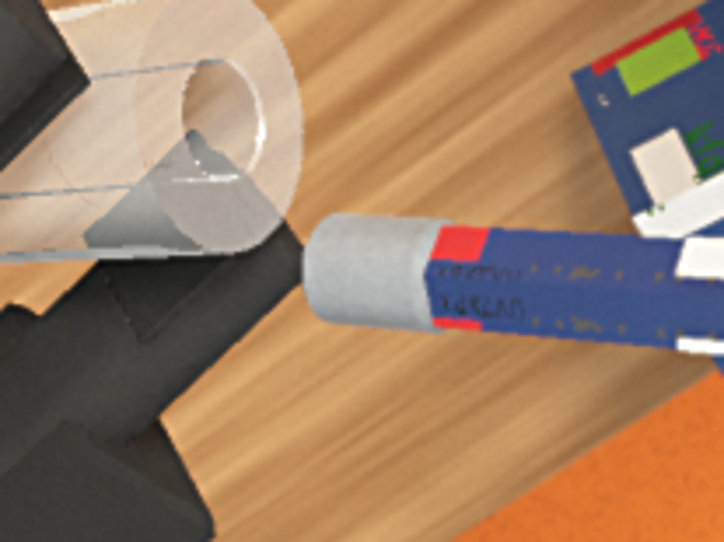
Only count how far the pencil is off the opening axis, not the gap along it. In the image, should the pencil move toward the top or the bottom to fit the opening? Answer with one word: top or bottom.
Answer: top

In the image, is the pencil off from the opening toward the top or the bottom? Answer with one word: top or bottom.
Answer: bottom

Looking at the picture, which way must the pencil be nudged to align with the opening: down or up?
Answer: Up

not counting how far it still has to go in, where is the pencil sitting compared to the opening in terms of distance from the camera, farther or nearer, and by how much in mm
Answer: nearer, 2 mm

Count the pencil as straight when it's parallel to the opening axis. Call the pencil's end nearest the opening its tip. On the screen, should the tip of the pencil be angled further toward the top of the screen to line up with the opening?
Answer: No

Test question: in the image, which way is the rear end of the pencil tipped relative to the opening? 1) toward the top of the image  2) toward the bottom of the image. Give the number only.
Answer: 2
